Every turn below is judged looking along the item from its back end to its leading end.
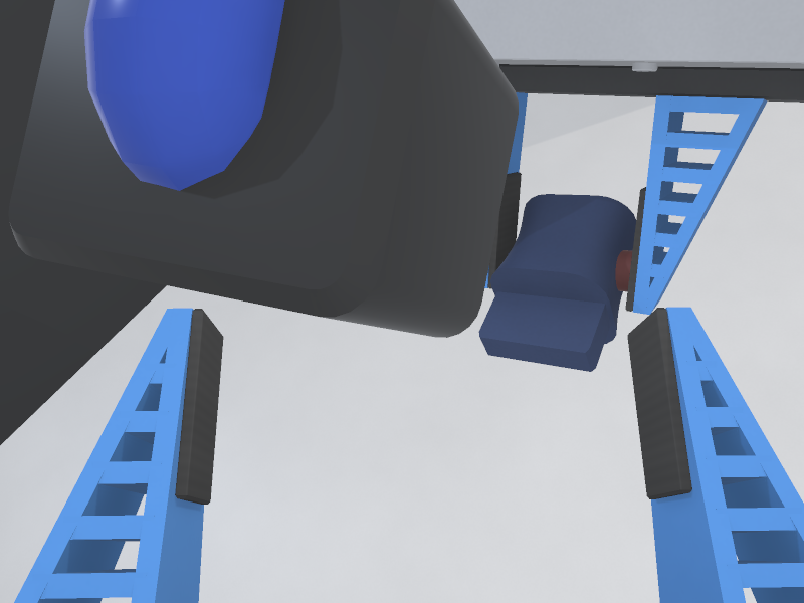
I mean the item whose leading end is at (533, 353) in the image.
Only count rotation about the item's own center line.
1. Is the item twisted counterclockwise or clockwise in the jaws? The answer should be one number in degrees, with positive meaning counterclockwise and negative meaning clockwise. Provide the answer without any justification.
-7
